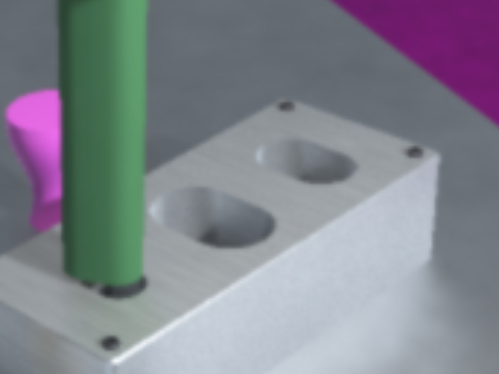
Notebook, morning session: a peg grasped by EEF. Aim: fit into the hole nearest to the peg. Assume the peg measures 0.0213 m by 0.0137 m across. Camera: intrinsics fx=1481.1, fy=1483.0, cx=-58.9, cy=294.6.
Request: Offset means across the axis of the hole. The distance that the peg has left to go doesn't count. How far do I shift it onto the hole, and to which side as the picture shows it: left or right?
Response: 1.6 mm to the right
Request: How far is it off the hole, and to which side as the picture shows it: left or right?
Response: 1.6 mm to the left
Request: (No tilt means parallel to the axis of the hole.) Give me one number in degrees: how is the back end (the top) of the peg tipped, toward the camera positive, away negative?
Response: -2.3°
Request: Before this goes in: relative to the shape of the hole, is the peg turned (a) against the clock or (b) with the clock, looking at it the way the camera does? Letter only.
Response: a
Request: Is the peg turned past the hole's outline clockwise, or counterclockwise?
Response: counterclockwise
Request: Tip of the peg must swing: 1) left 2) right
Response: 2
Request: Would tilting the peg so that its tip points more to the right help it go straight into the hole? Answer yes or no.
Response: yes
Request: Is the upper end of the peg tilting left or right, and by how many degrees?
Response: Right, 2.7 degrees
